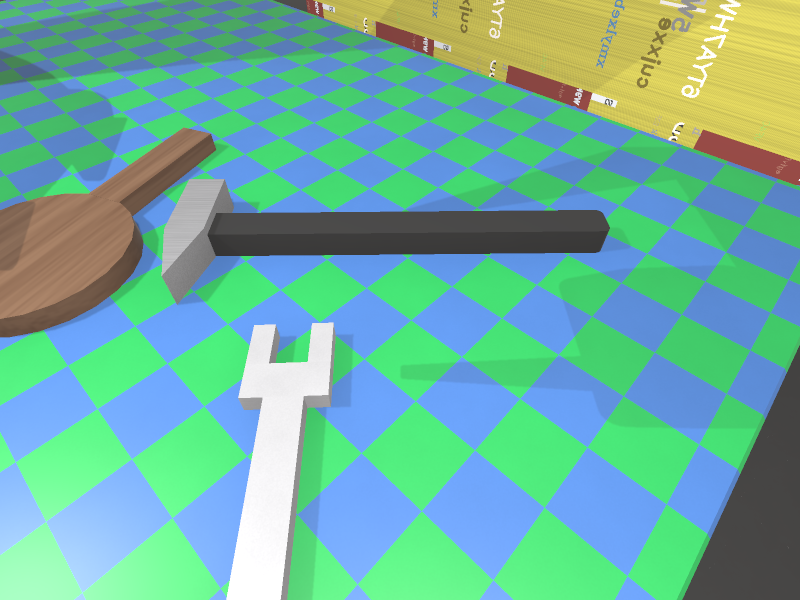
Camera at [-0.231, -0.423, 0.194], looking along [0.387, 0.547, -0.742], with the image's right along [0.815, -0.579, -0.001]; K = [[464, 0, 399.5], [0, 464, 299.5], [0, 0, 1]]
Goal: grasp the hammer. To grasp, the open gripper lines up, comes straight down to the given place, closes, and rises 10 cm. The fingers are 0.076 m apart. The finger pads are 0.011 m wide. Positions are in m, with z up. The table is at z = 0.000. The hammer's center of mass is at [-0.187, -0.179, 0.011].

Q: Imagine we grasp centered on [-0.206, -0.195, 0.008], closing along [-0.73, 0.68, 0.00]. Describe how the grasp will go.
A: It's held firmly, and lifts cleanly.
